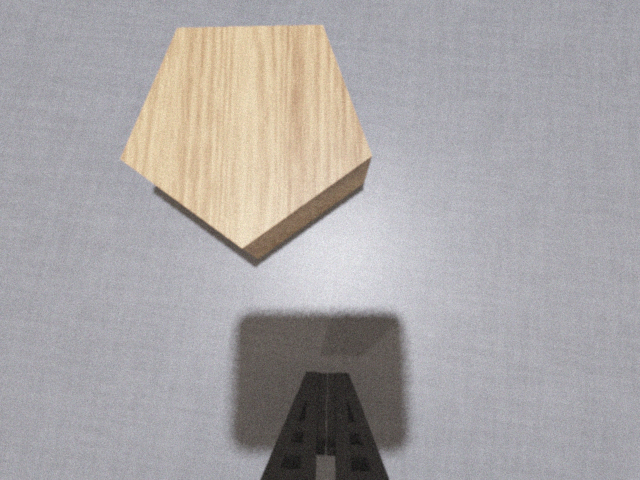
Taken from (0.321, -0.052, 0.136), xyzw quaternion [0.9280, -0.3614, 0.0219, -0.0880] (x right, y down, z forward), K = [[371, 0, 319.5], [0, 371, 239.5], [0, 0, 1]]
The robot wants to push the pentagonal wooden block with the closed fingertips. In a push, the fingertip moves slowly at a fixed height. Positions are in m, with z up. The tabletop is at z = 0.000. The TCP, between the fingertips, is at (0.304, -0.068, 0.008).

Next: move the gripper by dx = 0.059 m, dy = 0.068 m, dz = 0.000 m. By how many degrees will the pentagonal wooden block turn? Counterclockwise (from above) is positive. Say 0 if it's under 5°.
33
